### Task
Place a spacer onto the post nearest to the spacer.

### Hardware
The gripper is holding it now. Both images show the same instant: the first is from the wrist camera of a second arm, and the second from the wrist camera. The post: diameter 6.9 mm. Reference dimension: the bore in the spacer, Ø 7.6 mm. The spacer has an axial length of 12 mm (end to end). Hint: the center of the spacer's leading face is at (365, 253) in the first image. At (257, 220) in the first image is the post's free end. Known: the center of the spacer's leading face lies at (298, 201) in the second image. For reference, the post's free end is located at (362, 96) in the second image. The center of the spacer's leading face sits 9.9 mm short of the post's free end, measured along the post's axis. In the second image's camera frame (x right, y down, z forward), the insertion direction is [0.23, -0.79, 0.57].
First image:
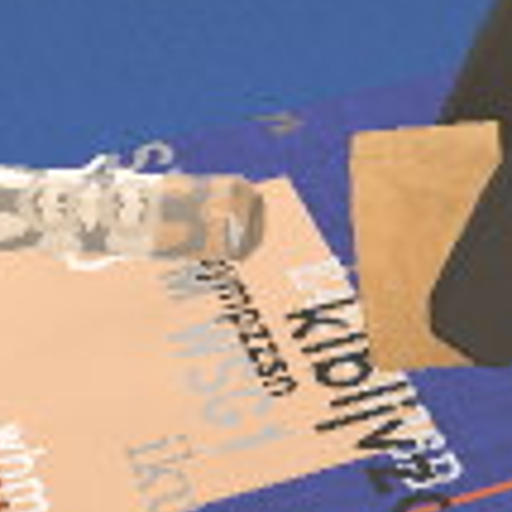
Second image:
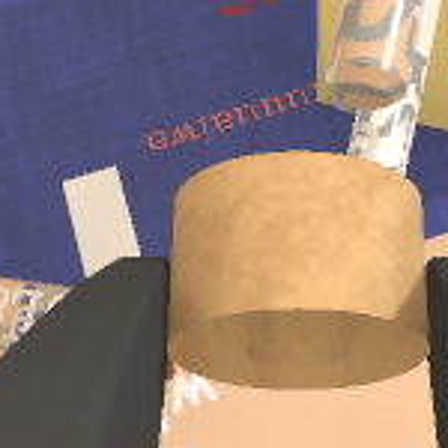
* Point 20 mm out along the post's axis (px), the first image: (494, 231)
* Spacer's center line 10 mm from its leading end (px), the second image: (298, 329)
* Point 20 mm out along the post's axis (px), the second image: (306, 333)
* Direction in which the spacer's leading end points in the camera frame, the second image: [0.00, -0.81, 0.59]
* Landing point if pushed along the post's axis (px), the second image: (326, 91)
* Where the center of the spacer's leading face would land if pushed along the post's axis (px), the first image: (247, 247)

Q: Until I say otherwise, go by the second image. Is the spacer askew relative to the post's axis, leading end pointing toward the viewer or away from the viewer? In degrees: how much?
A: 1° away

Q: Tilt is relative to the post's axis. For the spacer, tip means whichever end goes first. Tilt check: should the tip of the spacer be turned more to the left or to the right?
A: right
